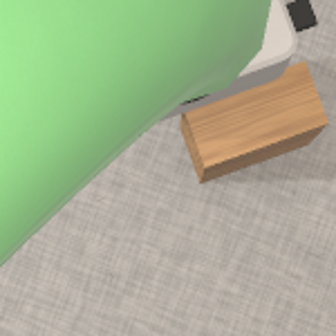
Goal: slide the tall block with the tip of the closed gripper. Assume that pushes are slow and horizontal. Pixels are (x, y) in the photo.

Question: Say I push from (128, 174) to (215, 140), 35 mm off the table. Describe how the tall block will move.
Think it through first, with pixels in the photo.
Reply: In the photo, it goes mostly right.
The center of mass is at (249, 126).
The push's line passes through the center of mass.
Pushing right, through the center of mass, slides it with almost no turn.
Answer: It slides along with almost no turn.
